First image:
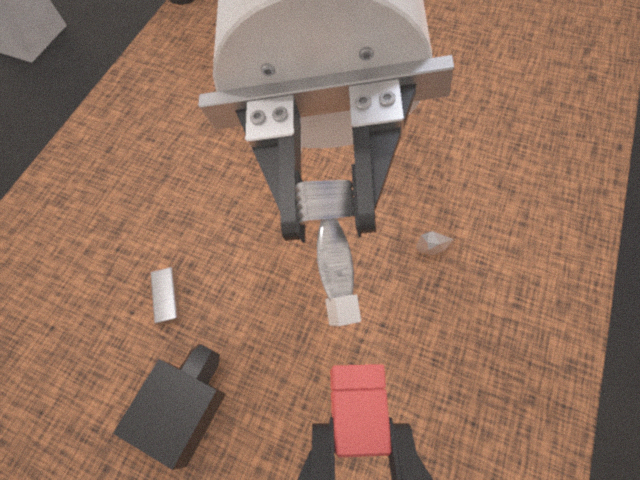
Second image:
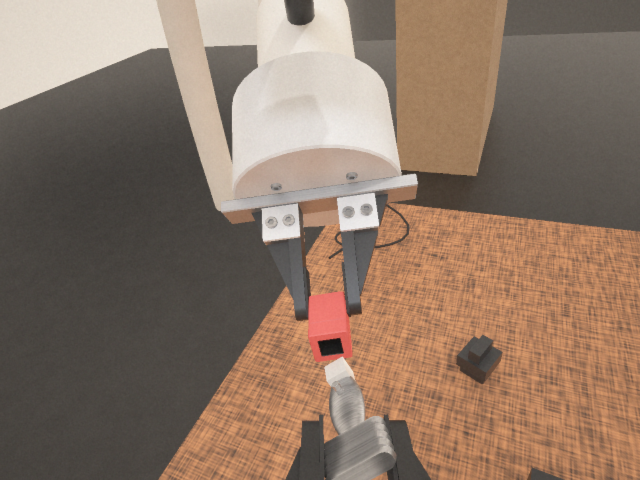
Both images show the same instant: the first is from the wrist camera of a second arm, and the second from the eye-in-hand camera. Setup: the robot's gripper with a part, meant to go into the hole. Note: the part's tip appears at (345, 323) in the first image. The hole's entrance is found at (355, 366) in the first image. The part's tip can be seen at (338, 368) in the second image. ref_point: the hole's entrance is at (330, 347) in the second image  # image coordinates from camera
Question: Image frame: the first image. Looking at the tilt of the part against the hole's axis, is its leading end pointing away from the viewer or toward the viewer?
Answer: away
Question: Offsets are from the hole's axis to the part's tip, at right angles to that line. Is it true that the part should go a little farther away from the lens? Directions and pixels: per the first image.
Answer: Yes
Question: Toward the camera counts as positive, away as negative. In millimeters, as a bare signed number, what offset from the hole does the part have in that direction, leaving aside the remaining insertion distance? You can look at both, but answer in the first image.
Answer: 3
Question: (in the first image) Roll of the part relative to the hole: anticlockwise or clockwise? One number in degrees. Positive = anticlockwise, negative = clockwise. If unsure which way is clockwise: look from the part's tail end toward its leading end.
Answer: 20
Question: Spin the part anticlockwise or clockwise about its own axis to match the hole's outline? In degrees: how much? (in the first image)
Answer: clockwise, 20 deg
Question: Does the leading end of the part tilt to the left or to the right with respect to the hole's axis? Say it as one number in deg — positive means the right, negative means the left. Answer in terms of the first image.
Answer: 6
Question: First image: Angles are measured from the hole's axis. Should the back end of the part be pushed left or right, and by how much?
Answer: Right, 6°
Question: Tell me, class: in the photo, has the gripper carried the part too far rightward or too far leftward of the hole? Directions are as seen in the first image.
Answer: It has carried it too far leftward.
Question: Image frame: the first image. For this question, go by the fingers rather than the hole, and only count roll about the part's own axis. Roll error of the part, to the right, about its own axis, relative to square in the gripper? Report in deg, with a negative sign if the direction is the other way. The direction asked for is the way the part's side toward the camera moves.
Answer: 32
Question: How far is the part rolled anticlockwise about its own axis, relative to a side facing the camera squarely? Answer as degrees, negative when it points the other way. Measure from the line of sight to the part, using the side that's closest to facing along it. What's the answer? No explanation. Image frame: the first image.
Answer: 25
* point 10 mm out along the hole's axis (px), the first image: (353, 334)
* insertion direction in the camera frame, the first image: [0.03, 0.93, -0.36]
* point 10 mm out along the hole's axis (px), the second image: (331, 367)
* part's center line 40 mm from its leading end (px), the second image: (357, 457)
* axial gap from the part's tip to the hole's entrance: 13 mm
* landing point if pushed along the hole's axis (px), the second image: (337, 341)
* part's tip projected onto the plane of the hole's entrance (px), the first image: (347, 366)
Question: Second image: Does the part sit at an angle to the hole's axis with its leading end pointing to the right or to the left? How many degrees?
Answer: left, 5 deg
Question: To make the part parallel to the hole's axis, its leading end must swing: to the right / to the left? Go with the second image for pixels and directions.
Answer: right
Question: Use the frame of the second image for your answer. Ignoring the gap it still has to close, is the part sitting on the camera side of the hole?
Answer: Yes
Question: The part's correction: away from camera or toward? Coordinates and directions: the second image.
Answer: Away from the camera.
